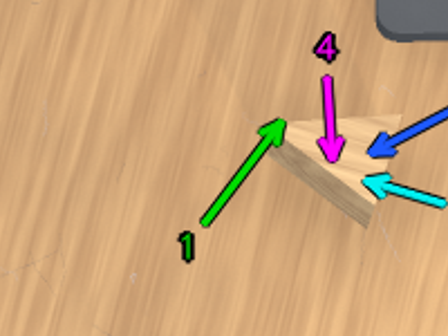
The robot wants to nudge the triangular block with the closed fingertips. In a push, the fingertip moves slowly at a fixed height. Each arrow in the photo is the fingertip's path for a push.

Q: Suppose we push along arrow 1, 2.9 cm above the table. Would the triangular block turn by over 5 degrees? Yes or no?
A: Yes
